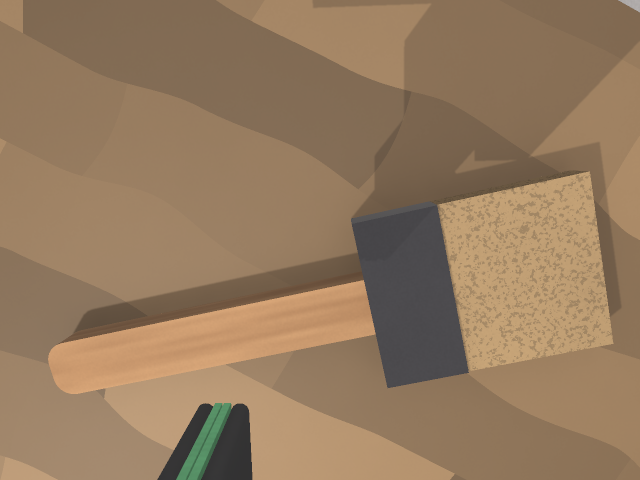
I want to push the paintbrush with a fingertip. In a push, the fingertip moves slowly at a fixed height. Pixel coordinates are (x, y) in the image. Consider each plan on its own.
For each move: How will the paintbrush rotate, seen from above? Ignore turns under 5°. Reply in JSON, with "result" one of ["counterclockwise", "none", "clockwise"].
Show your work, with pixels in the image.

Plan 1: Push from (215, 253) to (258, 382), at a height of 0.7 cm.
Center of mass: (376, 300)
Looking along the push, its line passes 4.6 cm right of the center of mass.
Pushing on the right turns it counterclockwise.
Answer: {"result": "counterclockwise"}

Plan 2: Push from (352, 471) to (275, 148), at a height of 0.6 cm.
Center of mass: (376, 300)
Looking along the push, its line passes 2.1 cm left of the center of mass.
Pushing on the left turns it clockwise.
Answer: {"result": "clockwise"}

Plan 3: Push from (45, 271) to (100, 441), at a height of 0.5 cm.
Center of mass: (376, 300)
Looking along the push, its line passes 10.5 cm right of the center of mass.
Pushing on the right turns it counterclockwise.
Answer: {"result": "counterclockwise"}

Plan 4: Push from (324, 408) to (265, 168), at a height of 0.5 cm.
Center of mass: (376, 300)
Looking along the push, its line passes 2.5 cm left of the center of mass.
Pushing on the left turns it clockwise.
Answer: {"result": "clockwise"}

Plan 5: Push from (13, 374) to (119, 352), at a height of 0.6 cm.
Center of mass: (376, 300)
The line of the push goes through the center of mass.
That leaves almost no lever to turn it.
Answer: {"result": "none"}

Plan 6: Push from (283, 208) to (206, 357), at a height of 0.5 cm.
Center of mass: (376, 300)
Looking along the push, its line passes 4.0 cm right of the center of mass.
Pushing on the right turns it counterclockwise.
Answer: {"result": "counterclockwise"}

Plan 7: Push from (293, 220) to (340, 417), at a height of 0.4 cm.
Center of mass: (376, 300)
Looking along the push, its line passes 2.1 cm right of the center of mass.
Pushing on the right turns it counterclockwise.
Answer: {"result": "counterclockwise"}
